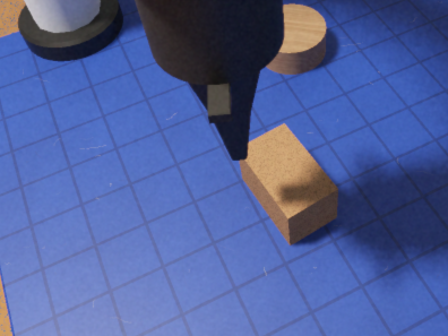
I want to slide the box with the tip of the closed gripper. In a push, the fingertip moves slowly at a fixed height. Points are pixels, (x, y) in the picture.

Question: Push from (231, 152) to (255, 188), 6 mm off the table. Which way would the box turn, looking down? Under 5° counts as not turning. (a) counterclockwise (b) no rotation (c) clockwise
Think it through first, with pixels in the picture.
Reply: In the picture, it goes mostly down.
The center of mass is at (287, 183). Projected to the push's height, it's at (287, 193).
The push's line passes left of the center of mass.
Pushing down, left of the center of mass, turns it counterclockwise.
Answer: a
